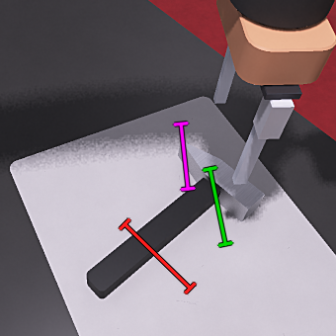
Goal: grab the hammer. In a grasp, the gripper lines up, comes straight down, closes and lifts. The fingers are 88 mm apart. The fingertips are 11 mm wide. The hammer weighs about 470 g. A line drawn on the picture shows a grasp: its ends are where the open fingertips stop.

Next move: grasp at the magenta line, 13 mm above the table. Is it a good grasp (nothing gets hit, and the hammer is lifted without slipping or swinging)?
No.
